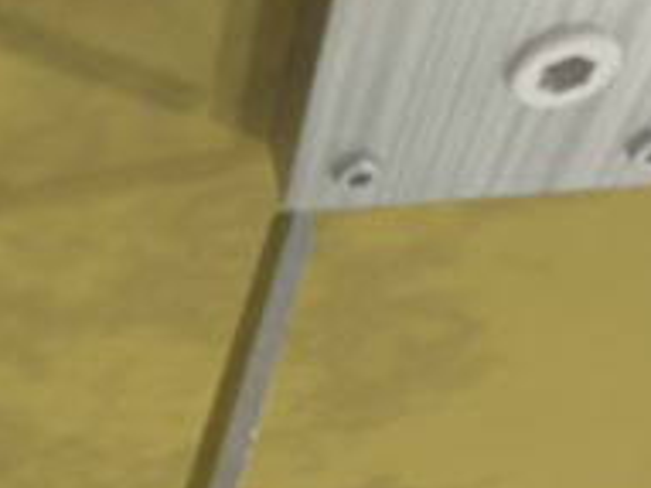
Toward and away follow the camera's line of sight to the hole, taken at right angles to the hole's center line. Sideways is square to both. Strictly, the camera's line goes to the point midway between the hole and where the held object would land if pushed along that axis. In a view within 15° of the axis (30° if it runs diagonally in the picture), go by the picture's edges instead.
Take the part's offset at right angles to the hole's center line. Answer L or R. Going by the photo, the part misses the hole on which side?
L
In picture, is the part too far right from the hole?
No
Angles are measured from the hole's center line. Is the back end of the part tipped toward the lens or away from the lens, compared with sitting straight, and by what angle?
Toward the lens, 19°
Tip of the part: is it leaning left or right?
Right.
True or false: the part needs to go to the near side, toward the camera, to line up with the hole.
True
